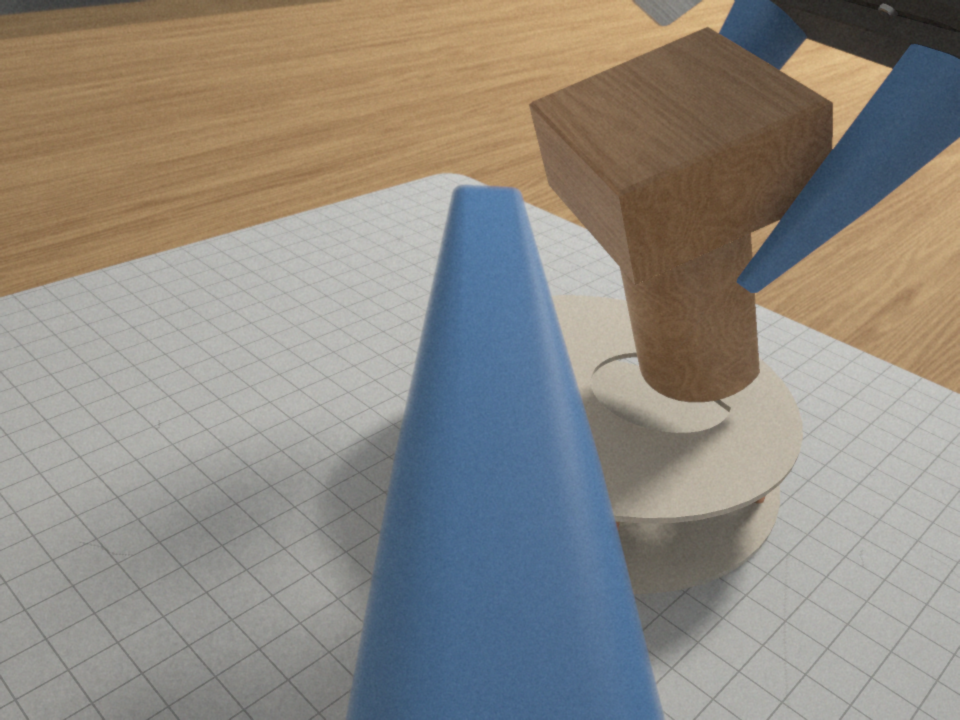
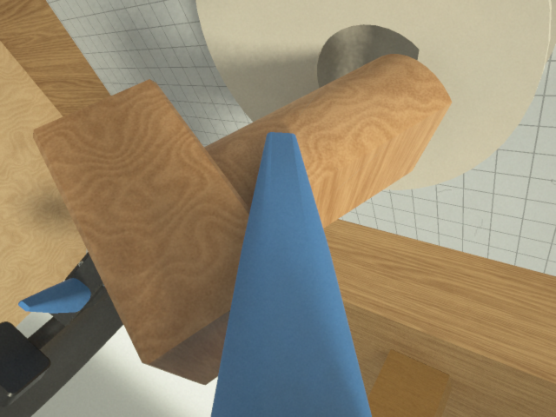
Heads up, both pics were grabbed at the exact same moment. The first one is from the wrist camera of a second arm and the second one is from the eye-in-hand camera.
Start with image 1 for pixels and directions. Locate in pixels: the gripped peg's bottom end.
x=700, y=356

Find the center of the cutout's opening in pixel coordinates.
x=660, y=389

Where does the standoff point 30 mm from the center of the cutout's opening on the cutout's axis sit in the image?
x=677, y=312

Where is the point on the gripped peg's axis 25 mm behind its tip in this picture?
x=693, y=302

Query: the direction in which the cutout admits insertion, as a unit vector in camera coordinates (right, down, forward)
[-0.08, 0.84, 0.54]

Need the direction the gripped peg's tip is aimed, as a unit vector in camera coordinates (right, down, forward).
[0.26, 0.69, 0.67]

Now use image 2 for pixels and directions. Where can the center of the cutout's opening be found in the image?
x=371, y=90

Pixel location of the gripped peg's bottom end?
x=403, y=117

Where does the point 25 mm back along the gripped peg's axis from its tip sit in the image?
x=345, y=151

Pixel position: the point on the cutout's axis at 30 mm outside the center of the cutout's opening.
x=331, y=141

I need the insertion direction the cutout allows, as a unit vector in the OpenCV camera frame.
[0.55, -0.69, 0.47]

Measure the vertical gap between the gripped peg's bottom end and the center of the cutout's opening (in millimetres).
9

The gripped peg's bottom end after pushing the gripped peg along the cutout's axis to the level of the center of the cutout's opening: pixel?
x=414, y=102

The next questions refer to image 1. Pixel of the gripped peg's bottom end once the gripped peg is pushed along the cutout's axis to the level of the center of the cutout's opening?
x=695, y=378

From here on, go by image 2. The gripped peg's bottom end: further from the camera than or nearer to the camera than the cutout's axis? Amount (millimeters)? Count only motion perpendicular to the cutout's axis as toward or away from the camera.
6 mm nearer

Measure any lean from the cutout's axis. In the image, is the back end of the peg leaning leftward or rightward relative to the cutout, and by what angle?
Leftward, 21°

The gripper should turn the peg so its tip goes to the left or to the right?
So the tip goes to the left.

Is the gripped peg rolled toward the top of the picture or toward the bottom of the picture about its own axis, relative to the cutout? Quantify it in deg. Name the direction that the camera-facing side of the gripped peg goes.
13° down

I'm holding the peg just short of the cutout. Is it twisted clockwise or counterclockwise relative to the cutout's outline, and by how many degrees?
Clockwise, 13 degrees.

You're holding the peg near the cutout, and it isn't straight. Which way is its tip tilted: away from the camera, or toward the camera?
toward

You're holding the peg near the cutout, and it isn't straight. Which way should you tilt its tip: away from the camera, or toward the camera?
away

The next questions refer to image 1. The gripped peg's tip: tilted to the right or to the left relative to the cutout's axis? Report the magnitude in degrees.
15° right

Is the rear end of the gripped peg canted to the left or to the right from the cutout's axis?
left
